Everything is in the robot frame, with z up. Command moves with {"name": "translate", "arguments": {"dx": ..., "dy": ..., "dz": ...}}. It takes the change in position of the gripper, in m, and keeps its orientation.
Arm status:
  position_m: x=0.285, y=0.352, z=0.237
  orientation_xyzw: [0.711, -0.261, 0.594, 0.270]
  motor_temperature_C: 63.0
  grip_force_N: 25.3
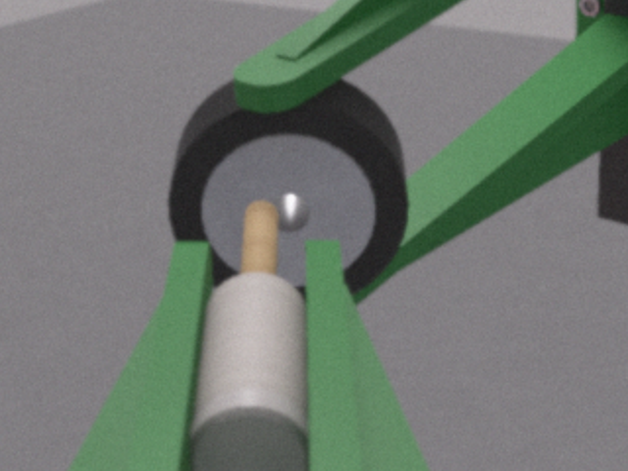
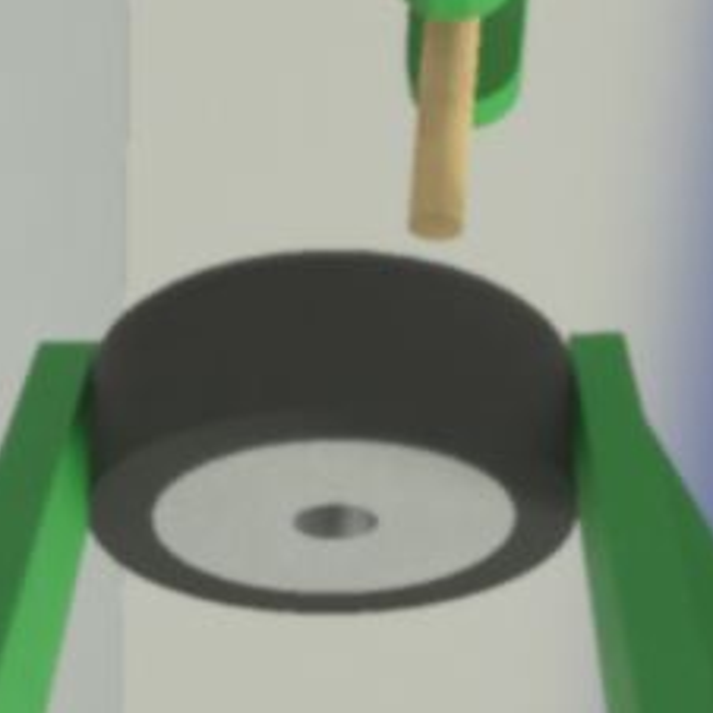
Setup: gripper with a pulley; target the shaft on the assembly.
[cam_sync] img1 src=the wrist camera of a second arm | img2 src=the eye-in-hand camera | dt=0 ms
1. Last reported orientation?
[0.711, -0.261, 0.594, 0.270]
